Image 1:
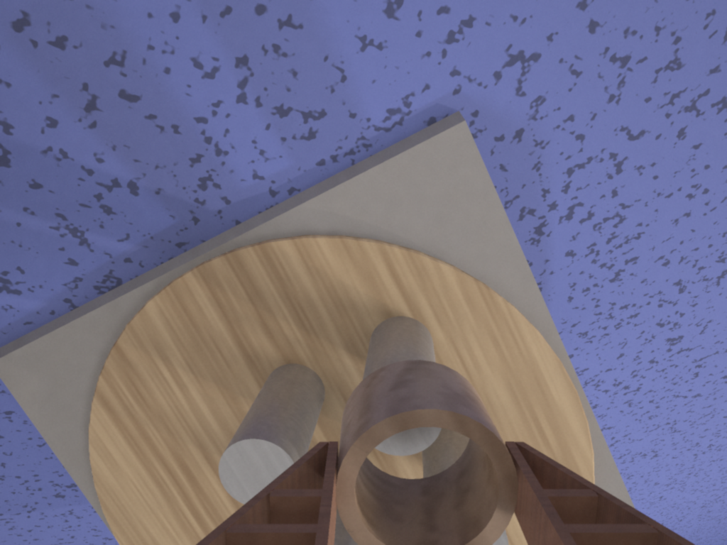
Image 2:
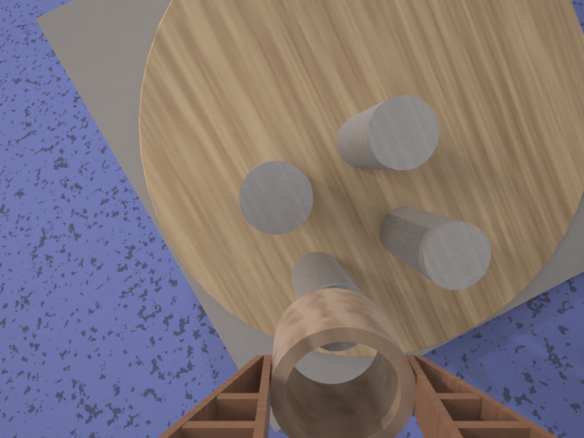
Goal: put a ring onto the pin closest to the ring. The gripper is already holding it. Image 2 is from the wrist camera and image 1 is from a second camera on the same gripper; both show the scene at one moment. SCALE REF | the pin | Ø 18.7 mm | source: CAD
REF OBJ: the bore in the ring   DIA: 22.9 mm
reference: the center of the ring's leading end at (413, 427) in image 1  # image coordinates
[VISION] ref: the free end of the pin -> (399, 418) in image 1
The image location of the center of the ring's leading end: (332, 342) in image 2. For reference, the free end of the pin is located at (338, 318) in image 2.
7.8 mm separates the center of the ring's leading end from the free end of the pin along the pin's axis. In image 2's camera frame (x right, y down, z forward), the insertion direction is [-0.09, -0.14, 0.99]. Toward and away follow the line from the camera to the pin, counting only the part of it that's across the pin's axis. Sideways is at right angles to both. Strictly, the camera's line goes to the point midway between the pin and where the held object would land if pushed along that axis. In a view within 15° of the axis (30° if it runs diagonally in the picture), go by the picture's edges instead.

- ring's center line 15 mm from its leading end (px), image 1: (422, 473)
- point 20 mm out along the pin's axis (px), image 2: (356, 354)
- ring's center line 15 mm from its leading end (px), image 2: (339, 379)
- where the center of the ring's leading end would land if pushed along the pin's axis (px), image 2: (326, 329)
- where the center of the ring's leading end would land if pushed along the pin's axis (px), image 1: (413, 407)

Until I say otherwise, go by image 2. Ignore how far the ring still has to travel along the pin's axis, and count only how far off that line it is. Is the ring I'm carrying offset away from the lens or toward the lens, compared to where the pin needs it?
It's offset away from the lens.

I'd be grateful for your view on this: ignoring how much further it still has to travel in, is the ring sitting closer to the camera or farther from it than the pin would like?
farther

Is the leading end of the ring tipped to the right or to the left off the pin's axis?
right

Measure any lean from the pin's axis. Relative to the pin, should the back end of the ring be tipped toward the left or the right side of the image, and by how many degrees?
Toward the right side, 6 degrees

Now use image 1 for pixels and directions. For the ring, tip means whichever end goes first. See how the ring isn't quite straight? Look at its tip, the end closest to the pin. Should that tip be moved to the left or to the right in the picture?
Right
